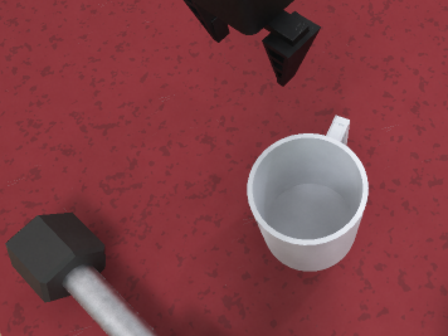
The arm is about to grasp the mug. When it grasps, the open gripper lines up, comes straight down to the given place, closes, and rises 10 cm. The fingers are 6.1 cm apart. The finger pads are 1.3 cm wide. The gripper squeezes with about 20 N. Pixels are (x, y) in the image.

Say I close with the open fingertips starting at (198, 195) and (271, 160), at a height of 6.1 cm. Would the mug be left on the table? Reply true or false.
true
